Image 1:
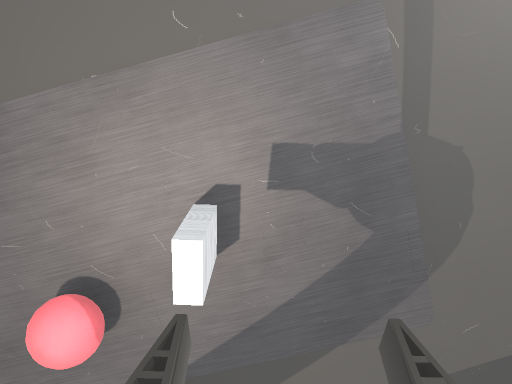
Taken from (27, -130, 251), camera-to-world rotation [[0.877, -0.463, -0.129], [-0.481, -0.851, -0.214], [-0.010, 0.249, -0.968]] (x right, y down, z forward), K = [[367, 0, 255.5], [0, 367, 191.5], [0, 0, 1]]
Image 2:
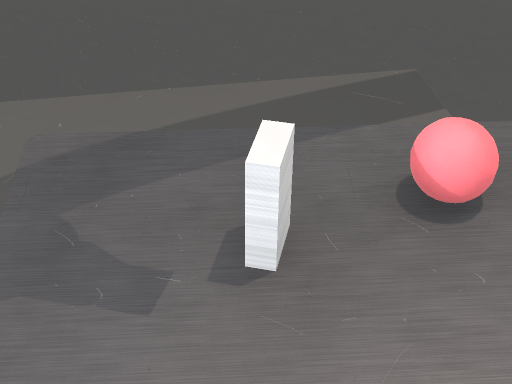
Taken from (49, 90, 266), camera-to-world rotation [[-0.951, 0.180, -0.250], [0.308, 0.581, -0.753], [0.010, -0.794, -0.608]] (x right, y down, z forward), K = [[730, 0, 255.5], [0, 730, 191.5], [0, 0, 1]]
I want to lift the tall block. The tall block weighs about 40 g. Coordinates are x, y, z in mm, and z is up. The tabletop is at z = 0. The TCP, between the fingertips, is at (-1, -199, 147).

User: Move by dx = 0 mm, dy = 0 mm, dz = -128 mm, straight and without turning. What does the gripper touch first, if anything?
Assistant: The tall block

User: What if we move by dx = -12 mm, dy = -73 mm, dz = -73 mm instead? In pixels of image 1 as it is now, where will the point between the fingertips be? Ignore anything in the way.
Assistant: (319, 360)

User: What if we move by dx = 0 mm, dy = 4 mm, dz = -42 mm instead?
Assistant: (275, 264)

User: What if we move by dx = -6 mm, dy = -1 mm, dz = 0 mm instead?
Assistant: (270, 340)
